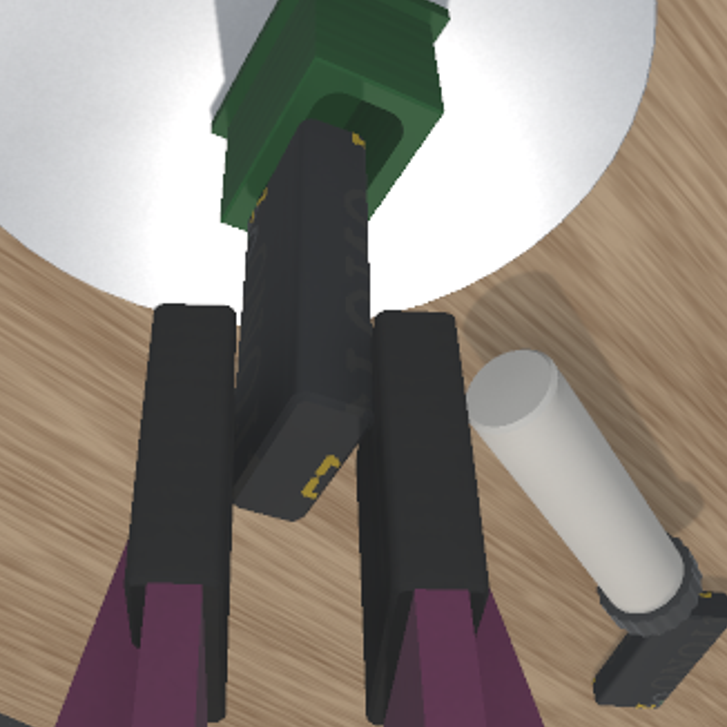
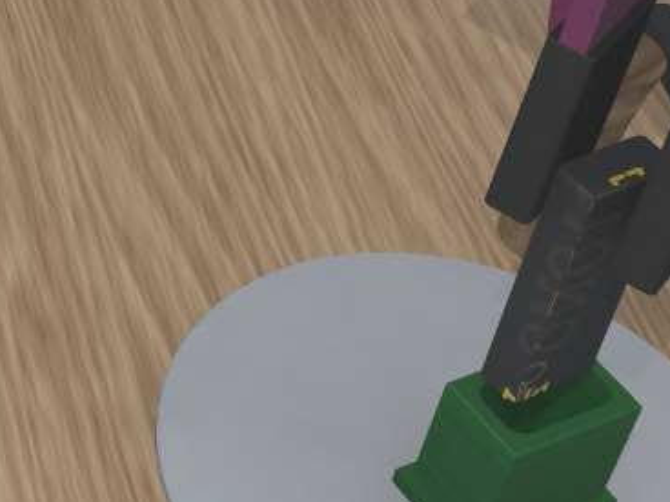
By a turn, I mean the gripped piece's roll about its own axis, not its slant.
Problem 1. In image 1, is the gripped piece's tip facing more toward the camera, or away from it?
away

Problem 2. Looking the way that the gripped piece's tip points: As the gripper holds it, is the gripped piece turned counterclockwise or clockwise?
clockwise
